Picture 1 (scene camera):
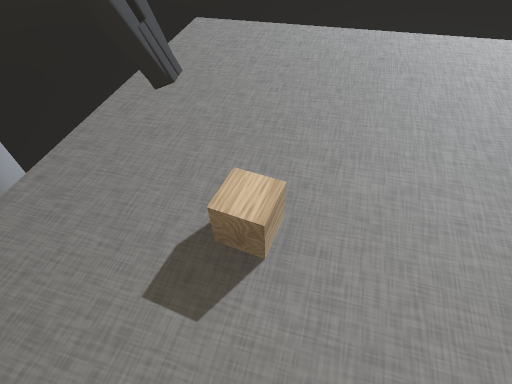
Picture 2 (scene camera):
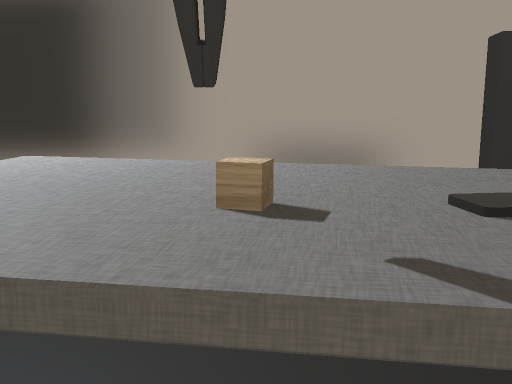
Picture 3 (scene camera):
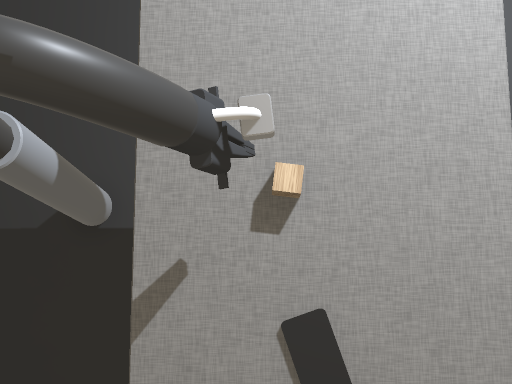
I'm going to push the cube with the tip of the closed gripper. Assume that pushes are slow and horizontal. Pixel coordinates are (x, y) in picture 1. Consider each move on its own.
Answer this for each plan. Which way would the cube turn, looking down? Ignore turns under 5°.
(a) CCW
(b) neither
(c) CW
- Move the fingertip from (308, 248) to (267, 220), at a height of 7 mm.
a
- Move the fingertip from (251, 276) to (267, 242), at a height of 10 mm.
a
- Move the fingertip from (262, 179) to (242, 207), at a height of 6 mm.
a
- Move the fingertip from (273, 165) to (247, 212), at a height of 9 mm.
a
